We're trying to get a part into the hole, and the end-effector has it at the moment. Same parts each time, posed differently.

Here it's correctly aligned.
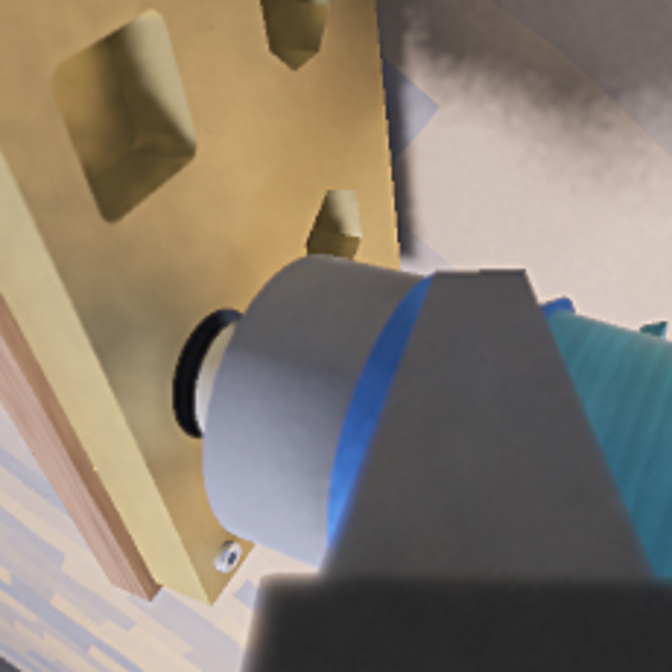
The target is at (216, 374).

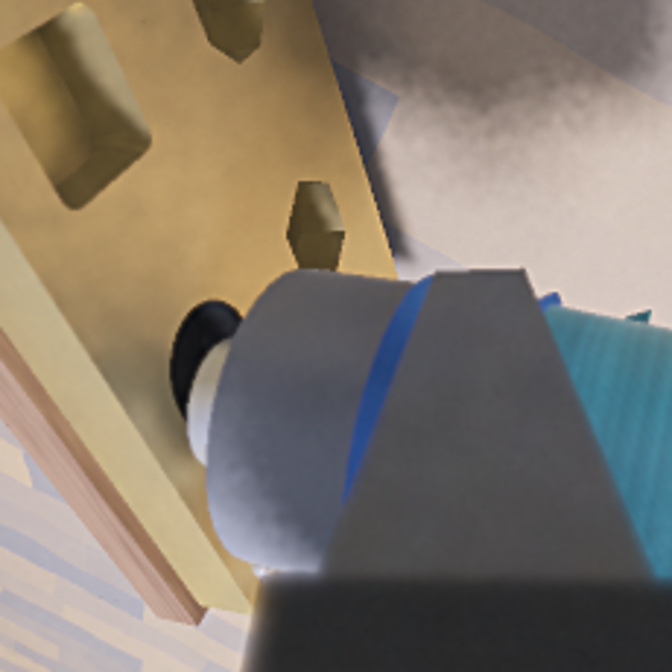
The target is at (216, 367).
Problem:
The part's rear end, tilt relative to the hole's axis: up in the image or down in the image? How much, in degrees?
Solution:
7° down
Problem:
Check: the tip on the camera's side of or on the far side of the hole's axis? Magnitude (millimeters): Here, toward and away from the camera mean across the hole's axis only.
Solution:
1.3 mm to the camera's side
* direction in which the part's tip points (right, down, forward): [-0.93, -0.18, 0.32]
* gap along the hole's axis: 2.7 mm

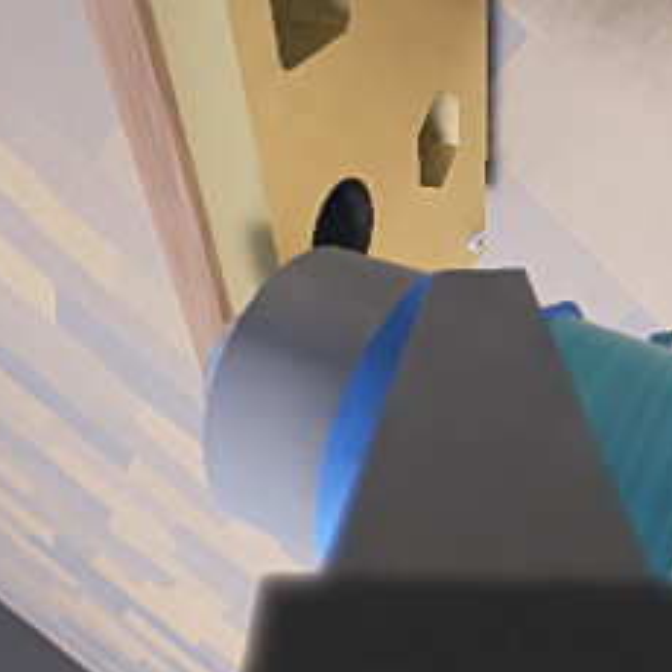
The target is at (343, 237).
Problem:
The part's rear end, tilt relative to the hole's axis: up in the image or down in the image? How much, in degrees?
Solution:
2° down
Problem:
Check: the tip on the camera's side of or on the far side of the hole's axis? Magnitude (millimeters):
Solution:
15.8 mm to the camera's side
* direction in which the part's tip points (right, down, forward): [-0.85, -0.31, 0.42]
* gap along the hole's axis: 0.5 mm

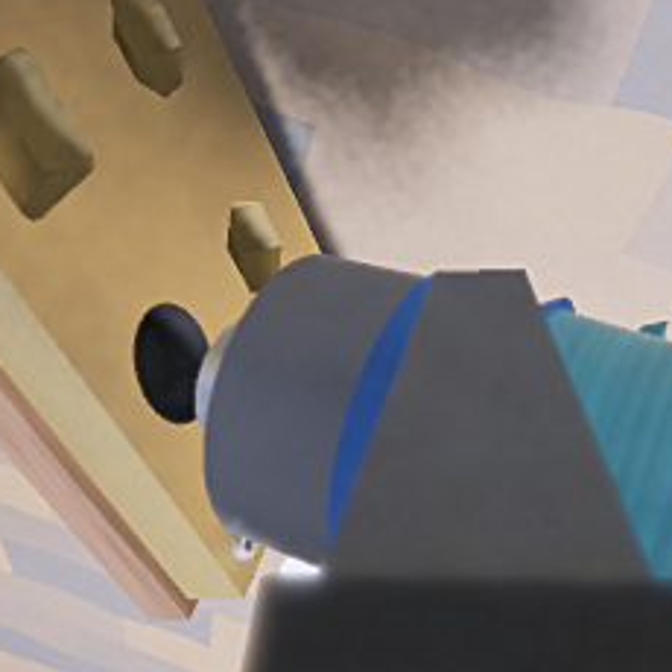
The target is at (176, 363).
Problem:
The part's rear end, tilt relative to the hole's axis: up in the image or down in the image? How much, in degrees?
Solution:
22° down
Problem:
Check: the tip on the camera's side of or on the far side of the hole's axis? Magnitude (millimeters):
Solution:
6.0 mm to the camera's side
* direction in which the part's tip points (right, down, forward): [-0.89, -0.26, 0.38]
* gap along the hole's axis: 13.2 mm

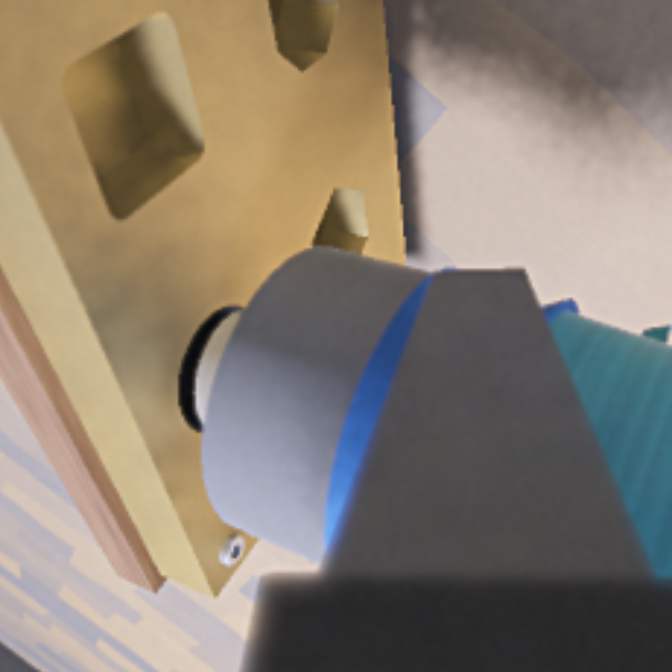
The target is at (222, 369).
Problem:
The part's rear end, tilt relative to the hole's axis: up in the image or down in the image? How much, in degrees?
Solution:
1° down
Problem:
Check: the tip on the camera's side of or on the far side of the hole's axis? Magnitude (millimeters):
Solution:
2.1 mm to the camera's side
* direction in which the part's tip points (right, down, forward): [-0.88, -0.29, 0.36]
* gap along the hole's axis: 3.4 mm

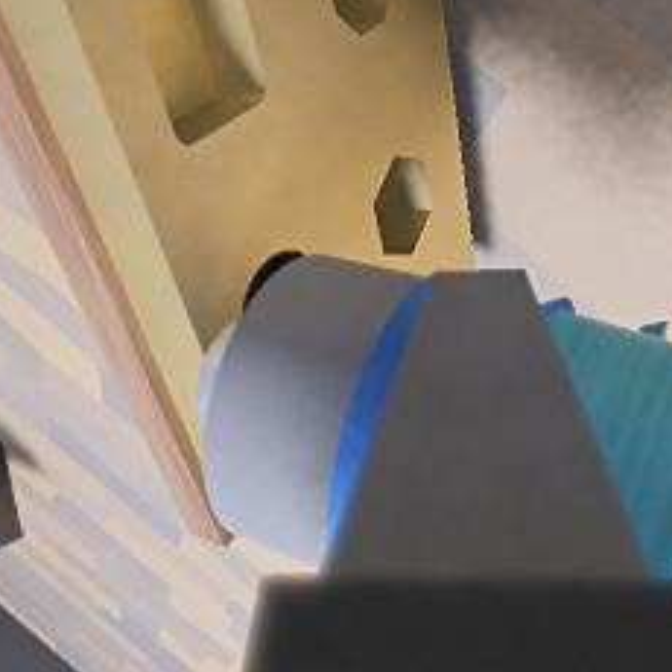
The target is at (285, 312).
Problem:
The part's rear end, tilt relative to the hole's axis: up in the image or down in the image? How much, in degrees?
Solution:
1° down
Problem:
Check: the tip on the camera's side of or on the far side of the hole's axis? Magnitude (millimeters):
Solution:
8.6 mm to the camera's side
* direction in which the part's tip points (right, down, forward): [-0.89, -0.26, 0.38]
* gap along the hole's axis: 2.3 mm

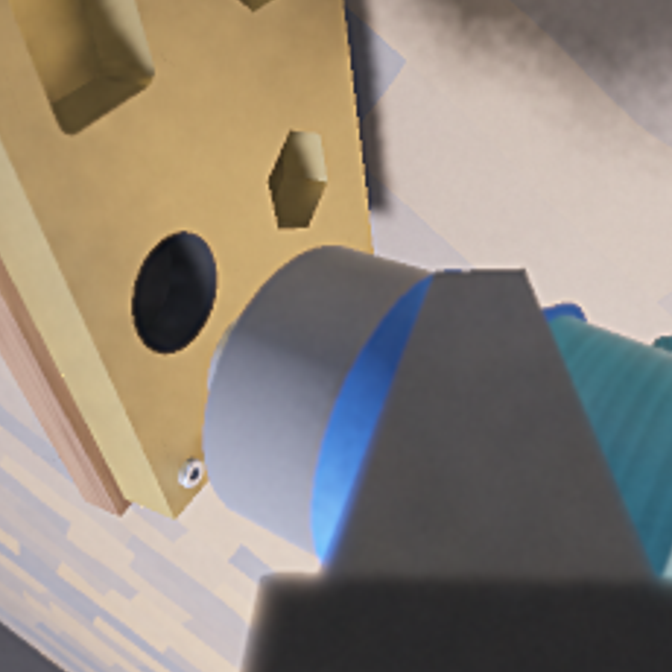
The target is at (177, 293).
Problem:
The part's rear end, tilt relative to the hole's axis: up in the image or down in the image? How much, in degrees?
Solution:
3° down
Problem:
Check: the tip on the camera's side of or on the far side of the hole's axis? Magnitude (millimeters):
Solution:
0.7 mm to the camera's side
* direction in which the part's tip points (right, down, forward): [-0.83, -0.33, 0.45]
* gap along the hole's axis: 14.9 mm
